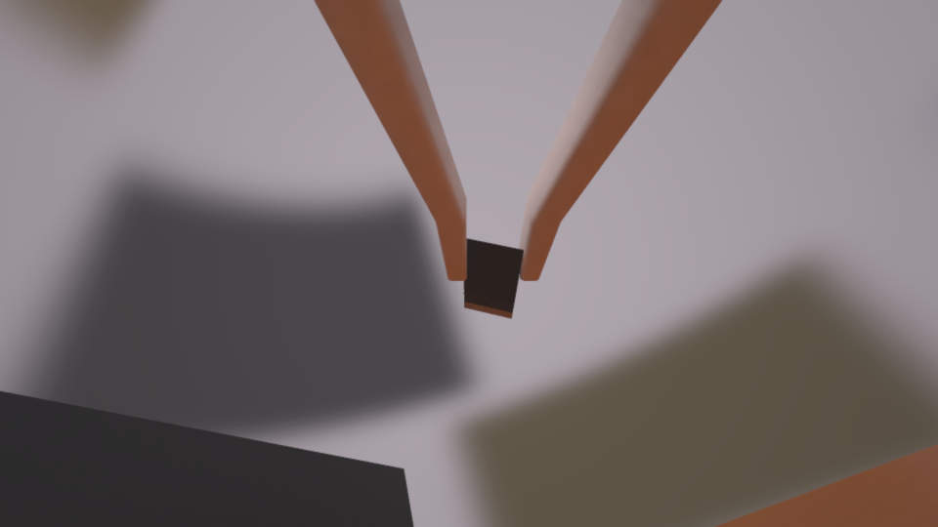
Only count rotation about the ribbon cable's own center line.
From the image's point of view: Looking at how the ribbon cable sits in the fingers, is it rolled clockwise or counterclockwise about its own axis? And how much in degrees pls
15 degrees clockwise

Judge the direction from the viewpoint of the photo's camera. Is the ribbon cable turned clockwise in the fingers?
yes

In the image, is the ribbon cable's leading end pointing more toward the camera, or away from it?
away
